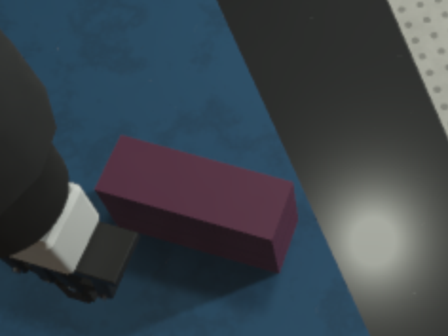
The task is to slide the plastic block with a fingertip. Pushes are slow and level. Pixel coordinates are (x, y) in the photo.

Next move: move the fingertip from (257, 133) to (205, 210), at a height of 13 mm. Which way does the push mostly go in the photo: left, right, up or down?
down

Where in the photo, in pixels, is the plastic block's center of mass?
(201, 205)

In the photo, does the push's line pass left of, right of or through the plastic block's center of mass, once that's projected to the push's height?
Through it

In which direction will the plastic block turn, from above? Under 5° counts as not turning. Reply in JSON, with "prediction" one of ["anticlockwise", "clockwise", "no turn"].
{"prediction": "no turn"}
